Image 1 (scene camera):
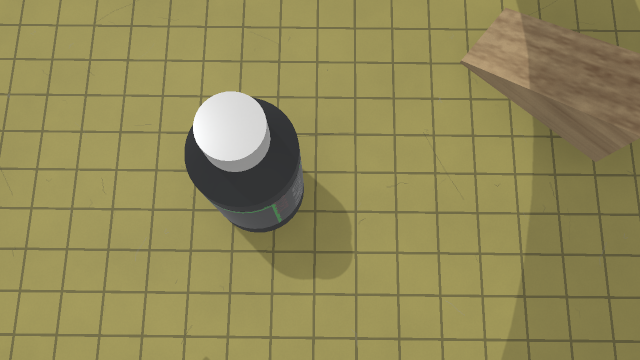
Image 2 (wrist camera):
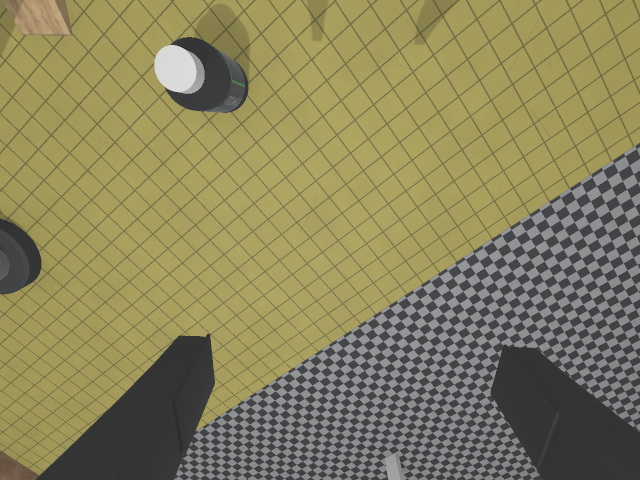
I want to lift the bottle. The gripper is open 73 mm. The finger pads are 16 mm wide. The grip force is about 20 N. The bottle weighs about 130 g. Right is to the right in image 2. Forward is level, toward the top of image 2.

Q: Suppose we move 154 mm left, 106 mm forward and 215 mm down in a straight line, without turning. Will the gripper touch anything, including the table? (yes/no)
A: yes
